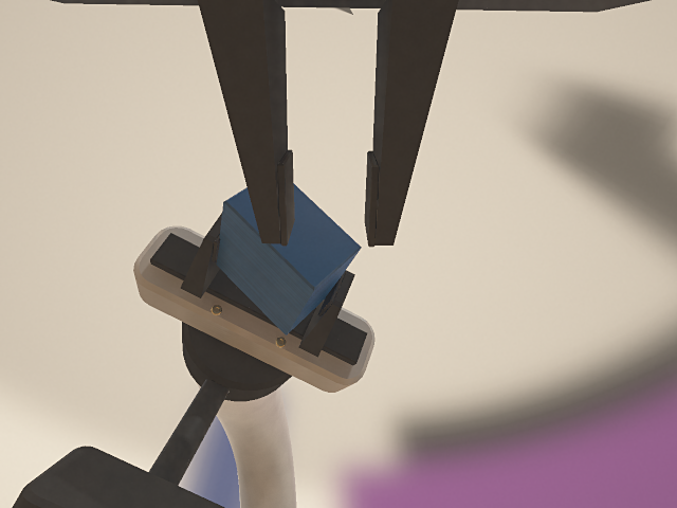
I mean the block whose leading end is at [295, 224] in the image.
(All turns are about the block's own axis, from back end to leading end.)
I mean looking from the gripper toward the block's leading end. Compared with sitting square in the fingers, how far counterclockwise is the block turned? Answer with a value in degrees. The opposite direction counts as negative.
+20

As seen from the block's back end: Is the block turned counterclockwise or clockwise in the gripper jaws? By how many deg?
20° counterclockwise

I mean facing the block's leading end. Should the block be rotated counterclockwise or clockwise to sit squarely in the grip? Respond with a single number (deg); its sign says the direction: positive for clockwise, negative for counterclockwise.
-20
